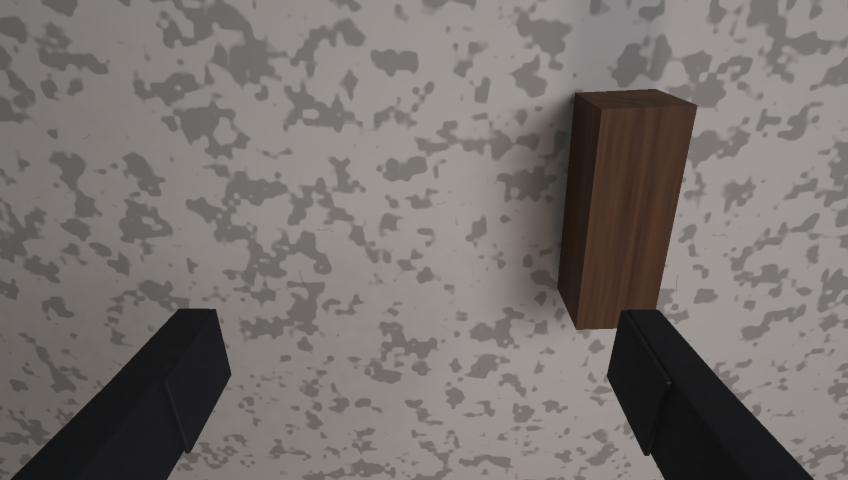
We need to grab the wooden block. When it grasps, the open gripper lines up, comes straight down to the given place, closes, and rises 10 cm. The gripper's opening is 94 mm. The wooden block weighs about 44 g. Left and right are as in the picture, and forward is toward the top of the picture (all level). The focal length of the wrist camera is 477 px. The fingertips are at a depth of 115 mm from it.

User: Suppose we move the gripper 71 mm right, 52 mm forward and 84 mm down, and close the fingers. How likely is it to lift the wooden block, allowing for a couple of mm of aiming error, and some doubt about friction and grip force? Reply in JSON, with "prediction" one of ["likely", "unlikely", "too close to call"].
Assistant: {"prediction": "too close to call"}
